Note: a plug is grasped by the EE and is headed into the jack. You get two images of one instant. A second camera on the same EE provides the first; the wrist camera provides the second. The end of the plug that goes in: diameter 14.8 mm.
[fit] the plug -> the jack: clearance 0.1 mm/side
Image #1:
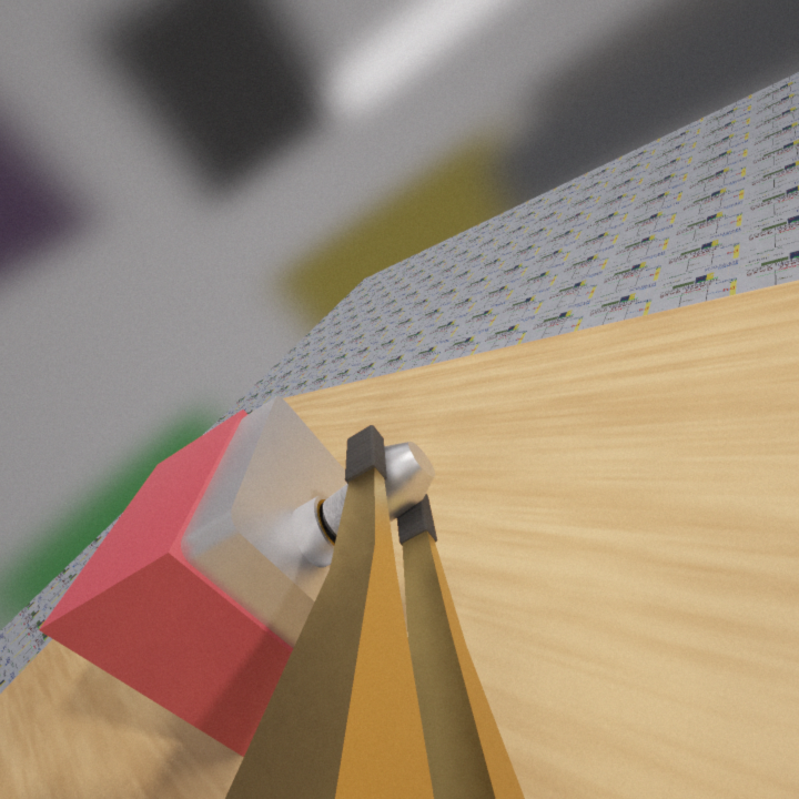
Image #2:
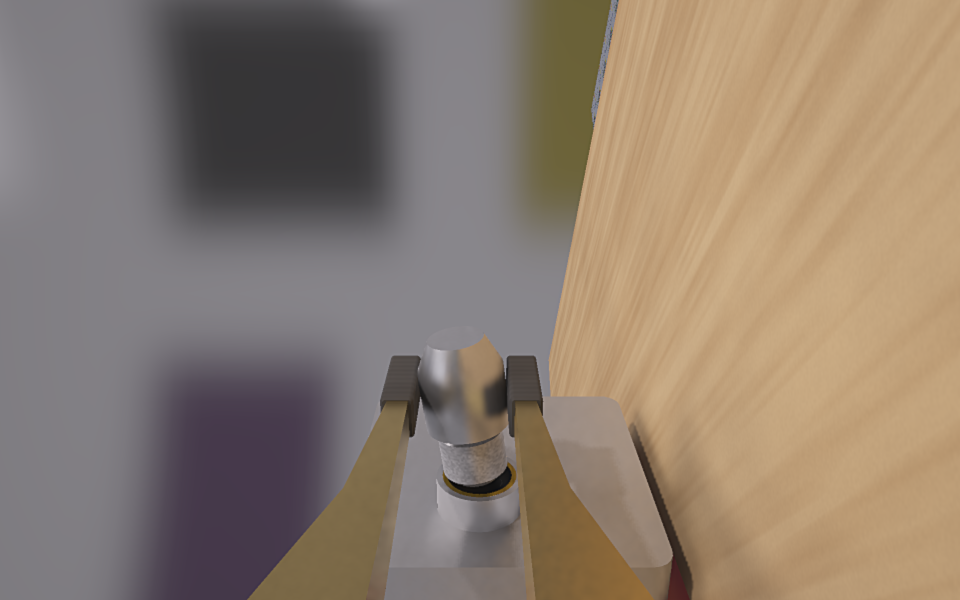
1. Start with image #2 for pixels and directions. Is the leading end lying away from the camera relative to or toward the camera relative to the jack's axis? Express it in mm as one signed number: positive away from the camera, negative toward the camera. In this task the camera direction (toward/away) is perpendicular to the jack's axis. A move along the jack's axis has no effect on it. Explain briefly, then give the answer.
Image #2: leading end at (476, 473), jack at (479, 474)
Image #1: leading end at (334, 523), jack at (333, 524)
Let g be the gap along the axis, d the offset away from image #2's camera, and s the offset to the right in image #2
s ≈ -0.6 mm
In image #2 it looks 0.3 mm out along the axis: 0.82 g + 0.57 d = 0.3
In image #1 it looks -0.2 mm across the axis (down is positive): -0.56 d + 0.83 s = -0.2
Solving: g = 0.7 mm, d = -0.5 mm
Answer: -0.5
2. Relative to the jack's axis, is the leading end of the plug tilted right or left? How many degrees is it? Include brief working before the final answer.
Leading end at (476, 473)
30 mm back along its center line: (458, 356)
If it were straight, that would be at (476, 355)
The difference has a component of 18.3 px left
At about 4.61 px/mm, that's 18.3 / 4.61 = 4.0 mm
Its rear end leans asin(4.0 / 30) = 8° that way, so its leading end points right
Answer: 8° right
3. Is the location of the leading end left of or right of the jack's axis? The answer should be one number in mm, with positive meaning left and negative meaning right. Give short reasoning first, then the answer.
Leading end at (476, 473), jack at (479, 474)
Gap along the axis ≈ 0.8 mm
Pushed straight in, it lands at (476, 476)
Its miss has a component of 2.7 px left
Scale that way ≈ 4.31 px/mm
Offset = 2.7 / 4.31 = 0.6 mm
Answer: +0.6
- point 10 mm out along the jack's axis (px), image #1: (360, 509)
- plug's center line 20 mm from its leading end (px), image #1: (384, 486)
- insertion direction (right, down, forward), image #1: [-0.84, 0.51, 0.18]
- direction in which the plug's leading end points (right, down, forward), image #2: [0.13, 0.93, 0.35]
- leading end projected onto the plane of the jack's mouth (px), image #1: (332, 524)
